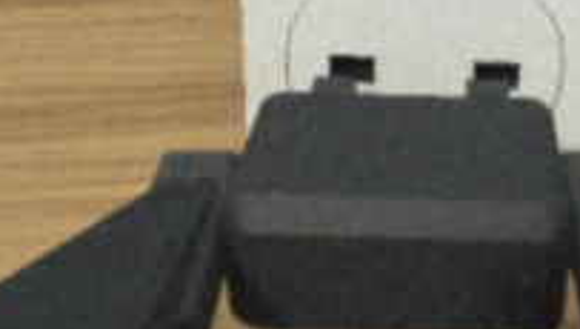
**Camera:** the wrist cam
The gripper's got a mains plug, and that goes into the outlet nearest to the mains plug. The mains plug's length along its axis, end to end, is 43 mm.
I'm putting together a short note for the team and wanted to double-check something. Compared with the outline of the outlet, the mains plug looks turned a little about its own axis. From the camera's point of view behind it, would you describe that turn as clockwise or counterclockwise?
Counterclockwise
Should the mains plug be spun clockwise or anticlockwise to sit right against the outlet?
clockwise
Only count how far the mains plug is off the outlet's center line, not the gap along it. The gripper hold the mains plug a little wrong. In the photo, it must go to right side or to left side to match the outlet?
Right side
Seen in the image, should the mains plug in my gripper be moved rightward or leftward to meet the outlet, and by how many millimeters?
Rightward, 2 mm
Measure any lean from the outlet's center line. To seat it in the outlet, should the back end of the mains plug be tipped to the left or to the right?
right
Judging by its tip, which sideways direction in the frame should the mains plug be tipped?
Left
